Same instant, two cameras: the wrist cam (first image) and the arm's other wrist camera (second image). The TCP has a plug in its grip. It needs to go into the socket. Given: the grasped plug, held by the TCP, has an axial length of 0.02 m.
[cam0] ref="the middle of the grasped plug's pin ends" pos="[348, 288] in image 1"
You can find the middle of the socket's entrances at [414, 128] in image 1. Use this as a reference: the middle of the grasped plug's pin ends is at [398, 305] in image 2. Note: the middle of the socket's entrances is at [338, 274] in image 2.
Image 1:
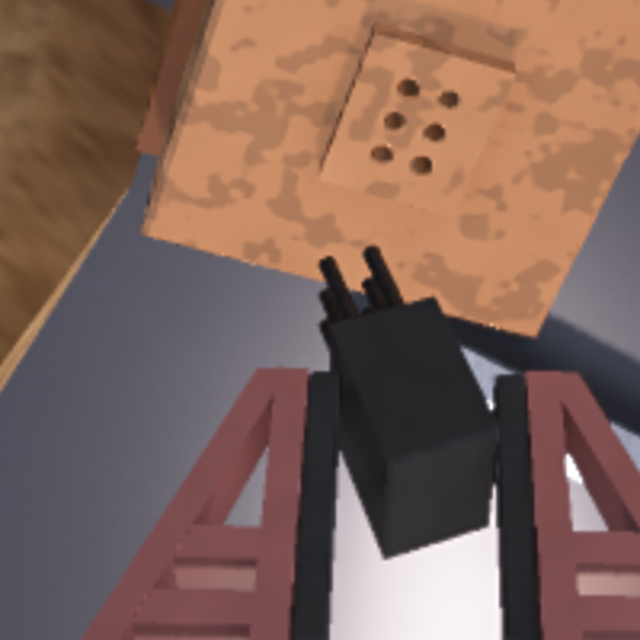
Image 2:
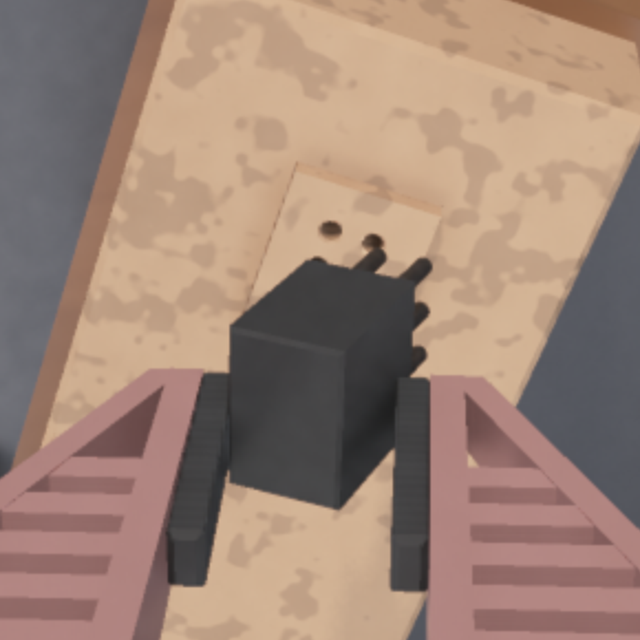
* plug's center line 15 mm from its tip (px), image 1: [417, 443]
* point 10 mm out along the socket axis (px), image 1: [414, 204]
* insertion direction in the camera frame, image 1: [0.01, -0.50, 0.86]
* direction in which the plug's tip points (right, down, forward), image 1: [-0.35, -0.58, 0.74]
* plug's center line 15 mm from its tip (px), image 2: [312, 391]
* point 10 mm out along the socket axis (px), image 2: [332, 343]
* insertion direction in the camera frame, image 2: [0.01, -0.55, 0.84]
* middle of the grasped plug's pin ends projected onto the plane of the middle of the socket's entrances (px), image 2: [401, 214]
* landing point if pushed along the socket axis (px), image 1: [354, 181]
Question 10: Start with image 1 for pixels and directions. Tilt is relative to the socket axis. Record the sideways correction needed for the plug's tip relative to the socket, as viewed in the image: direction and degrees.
Right, 21°
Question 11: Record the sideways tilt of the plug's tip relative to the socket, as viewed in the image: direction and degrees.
Left, 21°
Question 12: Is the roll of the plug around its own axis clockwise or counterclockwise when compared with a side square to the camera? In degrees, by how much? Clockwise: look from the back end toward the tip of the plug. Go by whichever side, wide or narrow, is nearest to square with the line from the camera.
clockwise, 16 degrees
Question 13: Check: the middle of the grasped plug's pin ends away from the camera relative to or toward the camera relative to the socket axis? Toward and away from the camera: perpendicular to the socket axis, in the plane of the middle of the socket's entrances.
away
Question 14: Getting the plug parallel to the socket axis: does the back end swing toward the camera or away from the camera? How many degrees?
toward, 7 degrees
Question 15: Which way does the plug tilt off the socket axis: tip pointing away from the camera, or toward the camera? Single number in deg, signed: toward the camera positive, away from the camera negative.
7
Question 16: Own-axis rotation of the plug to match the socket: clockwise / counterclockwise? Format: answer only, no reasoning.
clockwise
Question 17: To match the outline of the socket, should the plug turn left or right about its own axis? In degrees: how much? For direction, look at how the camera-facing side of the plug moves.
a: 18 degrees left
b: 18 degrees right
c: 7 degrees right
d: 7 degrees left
b
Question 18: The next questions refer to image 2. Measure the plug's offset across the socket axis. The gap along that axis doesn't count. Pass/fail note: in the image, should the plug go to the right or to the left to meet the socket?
To the left
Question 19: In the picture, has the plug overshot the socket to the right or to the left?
It has overshot to the right.
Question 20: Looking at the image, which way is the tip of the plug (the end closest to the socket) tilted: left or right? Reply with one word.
right
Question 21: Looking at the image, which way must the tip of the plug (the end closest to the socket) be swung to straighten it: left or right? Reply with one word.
left
